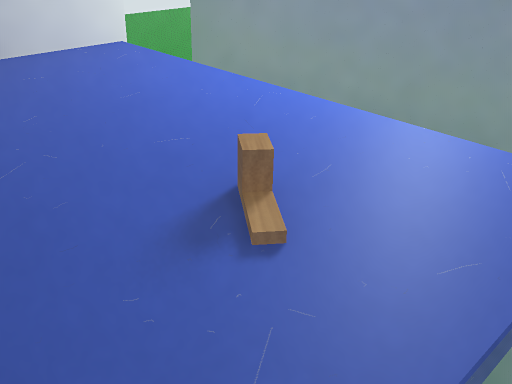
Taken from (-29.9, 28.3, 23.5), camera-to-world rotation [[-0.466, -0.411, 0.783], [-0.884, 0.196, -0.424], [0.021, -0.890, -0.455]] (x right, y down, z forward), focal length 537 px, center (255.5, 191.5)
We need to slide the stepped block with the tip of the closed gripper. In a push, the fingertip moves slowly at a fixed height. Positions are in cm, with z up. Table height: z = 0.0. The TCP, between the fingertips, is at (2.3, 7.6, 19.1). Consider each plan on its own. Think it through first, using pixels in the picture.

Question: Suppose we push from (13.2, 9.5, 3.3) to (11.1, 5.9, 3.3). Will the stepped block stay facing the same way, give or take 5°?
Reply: Center of mass: (256, 180)
Path: (214, 155) to (258, 157)
Looking along the push, its line passes 2.5 cm left of the center of mass.
Pushing on the left turns it clockwise.
Answer: No

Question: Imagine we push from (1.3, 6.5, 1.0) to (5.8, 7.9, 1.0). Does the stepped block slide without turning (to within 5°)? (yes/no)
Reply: Center of mass: (256, 180)
Path: (308, 228) to (266, 208)
Looking along the push, its line passes 1.6 cm left of the center of mass.
Pushing on the left turns it clockwise.
Answer: no
